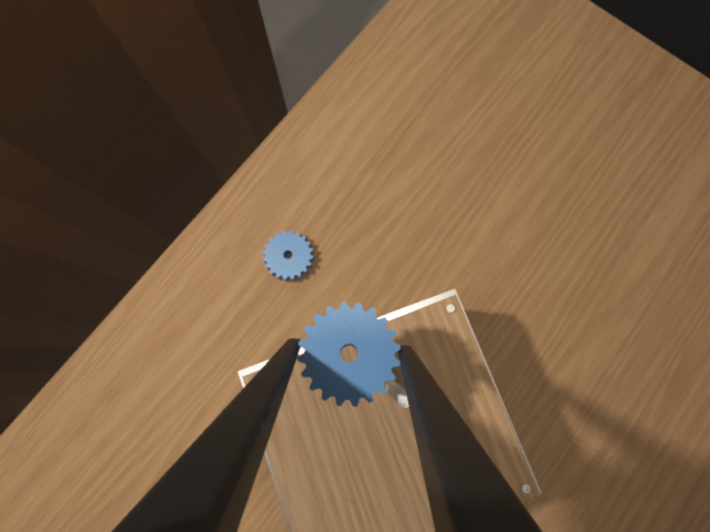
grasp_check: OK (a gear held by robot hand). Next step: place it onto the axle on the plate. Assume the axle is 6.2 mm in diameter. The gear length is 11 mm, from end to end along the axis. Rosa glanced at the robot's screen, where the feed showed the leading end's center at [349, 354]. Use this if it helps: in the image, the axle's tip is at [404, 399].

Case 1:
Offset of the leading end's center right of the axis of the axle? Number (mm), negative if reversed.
-20.5

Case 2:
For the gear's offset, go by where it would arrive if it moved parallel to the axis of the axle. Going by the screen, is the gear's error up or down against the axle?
The error is up on the screen.

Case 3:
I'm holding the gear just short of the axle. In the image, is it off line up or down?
up

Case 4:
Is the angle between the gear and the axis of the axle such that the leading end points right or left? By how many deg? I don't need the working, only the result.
0°

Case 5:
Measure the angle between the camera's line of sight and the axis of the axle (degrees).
9

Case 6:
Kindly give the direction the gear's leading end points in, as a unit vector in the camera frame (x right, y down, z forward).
[-0.02, 0.24, 0.97]

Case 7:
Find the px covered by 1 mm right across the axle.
2.7

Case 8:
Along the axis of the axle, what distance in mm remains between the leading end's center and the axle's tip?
Can't tell exactly when looking along the axis: about 0 to 8 mm. A side view would settle it.

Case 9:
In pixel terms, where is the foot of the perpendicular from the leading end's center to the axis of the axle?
[405, 399]

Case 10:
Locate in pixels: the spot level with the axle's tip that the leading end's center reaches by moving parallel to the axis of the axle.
[349, 354]

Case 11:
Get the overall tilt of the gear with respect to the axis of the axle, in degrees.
3
